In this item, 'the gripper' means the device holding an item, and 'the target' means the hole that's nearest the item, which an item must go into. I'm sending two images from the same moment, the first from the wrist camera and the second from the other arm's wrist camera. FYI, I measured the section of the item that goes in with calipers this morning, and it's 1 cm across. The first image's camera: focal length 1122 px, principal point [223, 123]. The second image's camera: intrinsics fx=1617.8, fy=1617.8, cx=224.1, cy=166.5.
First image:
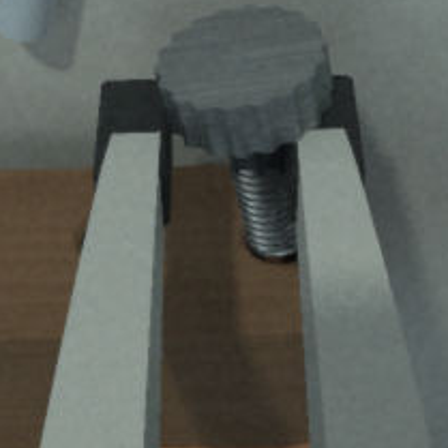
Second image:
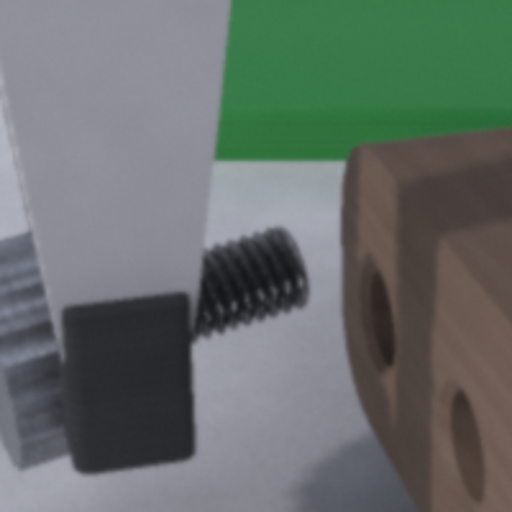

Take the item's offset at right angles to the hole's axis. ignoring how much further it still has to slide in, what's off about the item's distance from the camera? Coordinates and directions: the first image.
it's too close
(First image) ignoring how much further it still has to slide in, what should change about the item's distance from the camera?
make it farther
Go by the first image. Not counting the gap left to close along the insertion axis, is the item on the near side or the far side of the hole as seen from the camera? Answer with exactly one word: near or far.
near
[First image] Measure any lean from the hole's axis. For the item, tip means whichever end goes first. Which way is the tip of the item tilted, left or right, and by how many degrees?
Right, 10 degrees
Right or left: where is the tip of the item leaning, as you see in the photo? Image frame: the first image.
right
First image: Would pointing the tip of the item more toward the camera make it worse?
Yes
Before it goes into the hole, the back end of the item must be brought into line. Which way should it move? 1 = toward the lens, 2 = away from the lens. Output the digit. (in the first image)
1
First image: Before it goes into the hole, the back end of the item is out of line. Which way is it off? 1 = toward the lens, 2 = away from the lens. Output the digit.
2
